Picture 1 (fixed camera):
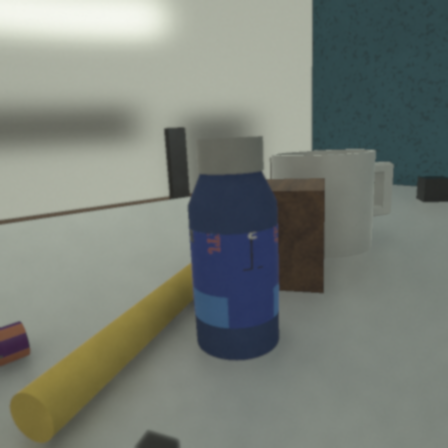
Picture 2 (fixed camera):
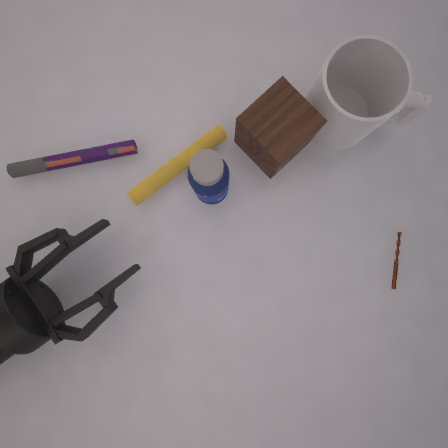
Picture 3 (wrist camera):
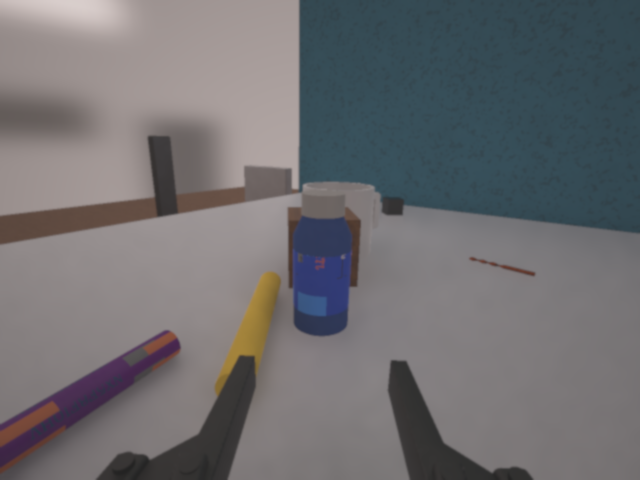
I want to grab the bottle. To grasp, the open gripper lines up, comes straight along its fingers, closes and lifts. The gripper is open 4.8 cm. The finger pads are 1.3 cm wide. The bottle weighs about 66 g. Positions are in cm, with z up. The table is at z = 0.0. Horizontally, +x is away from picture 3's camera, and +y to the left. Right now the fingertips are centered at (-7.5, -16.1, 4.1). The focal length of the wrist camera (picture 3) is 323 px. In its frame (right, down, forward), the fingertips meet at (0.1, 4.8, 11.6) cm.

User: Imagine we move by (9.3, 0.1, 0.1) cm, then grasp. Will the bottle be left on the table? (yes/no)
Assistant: yes

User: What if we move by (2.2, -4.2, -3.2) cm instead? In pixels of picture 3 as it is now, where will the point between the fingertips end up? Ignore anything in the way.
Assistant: (412, 402)

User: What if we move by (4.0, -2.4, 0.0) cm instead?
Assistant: (371, 317)

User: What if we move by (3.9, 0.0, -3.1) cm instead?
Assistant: (320, 372)

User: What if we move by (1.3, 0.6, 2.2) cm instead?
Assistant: (306, 302)
